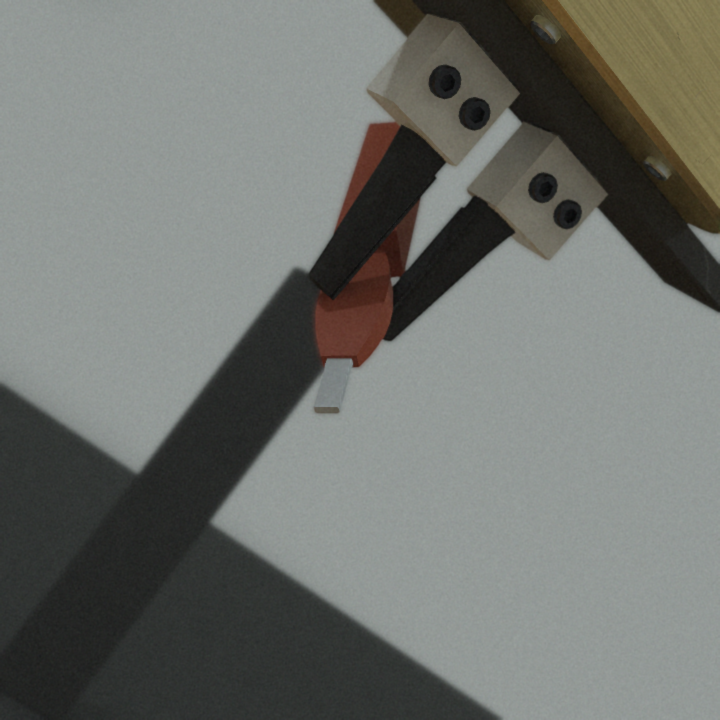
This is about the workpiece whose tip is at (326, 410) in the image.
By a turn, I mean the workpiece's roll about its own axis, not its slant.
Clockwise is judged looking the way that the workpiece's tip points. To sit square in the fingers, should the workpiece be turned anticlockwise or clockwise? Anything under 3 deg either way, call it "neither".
Clockwise
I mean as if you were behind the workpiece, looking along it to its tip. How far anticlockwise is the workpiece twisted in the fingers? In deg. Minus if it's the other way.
31
